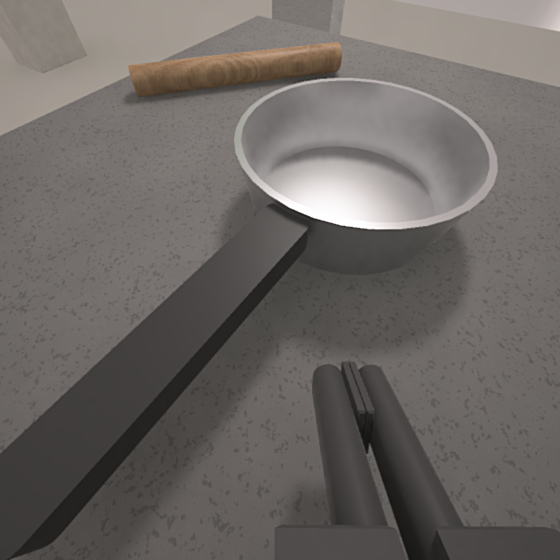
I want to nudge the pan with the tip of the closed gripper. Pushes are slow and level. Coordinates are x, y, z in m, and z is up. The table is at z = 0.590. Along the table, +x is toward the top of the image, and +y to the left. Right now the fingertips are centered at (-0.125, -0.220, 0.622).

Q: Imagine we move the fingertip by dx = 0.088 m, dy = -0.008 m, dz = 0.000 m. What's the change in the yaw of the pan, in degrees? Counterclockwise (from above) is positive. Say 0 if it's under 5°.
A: 0
